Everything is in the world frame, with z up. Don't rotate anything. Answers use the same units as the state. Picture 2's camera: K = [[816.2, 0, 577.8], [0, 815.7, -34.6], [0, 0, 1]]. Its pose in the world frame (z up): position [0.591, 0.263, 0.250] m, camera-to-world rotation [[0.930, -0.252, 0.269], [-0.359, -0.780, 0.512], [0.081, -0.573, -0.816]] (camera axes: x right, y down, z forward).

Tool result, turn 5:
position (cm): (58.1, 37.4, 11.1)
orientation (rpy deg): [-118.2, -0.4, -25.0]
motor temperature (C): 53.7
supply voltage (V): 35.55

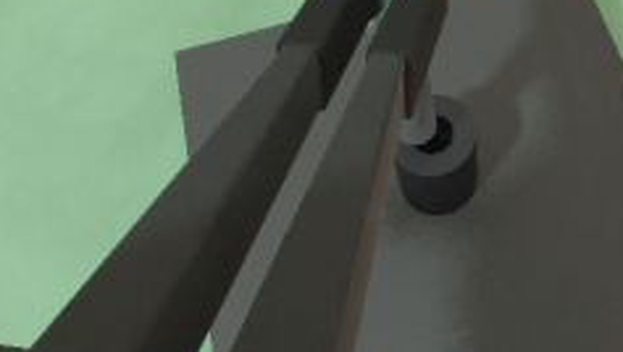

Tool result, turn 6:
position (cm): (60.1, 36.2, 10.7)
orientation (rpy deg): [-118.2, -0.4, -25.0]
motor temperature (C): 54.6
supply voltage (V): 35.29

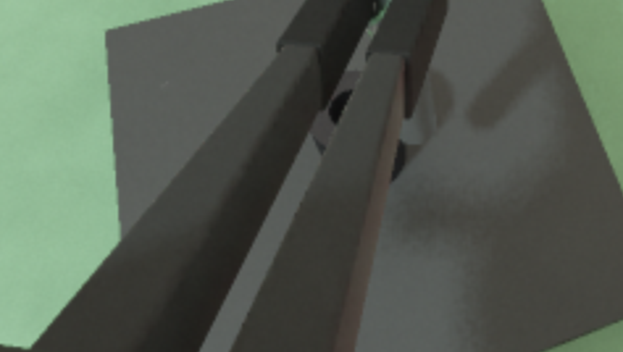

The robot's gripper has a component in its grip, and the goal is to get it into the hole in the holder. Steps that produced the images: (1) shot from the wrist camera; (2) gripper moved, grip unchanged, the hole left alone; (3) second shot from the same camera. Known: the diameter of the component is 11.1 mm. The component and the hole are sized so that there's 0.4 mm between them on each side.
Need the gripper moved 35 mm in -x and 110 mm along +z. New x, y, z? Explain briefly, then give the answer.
Now at (60.1, 36.2, 10.7)
Move by (-3.5, 0.0, 11.0)
x: 60.1 - 3.5 = 56.6
y: 36.2 + 0.0 = 36.2
z: 10.7 + 11.0 = 21.7
Final answer: (56.6, 36.2, 21.7)
